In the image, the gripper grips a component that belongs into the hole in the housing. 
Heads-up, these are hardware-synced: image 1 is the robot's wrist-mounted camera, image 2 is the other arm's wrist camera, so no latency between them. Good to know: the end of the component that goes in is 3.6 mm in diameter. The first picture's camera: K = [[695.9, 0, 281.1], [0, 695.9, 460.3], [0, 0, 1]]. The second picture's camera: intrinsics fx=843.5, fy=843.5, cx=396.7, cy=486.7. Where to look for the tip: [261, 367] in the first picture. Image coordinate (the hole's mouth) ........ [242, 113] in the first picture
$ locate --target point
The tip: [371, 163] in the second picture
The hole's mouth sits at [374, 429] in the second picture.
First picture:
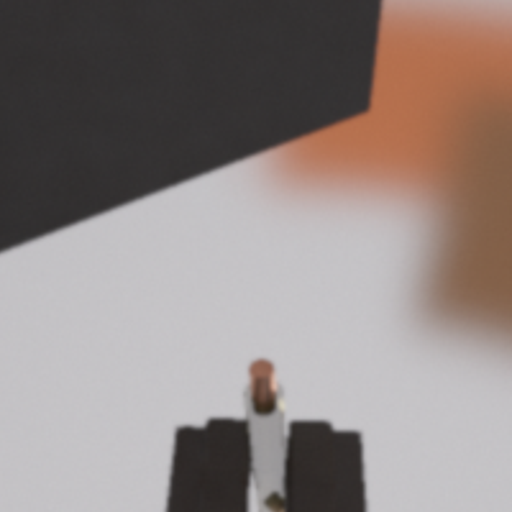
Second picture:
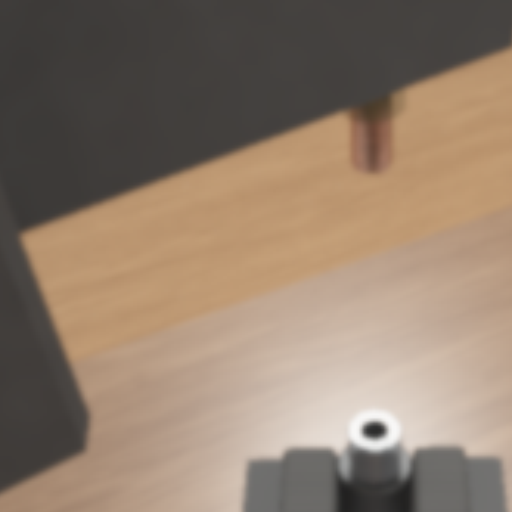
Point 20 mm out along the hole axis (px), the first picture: [255, 280]
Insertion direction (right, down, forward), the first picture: [-0.03, -0.56, -0.82]
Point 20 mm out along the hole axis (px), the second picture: [373, 299]
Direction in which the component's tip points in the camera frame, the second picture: [-0.01, 0.61, 0.79]
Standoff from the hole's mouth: 35.1 mm
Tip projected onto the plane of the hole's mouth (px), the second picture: [374, 429]
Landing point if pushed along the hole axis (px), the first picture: [242, 113]
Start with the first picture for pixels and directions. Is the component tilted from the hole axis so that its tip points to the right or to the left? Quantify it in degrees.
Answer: 0°
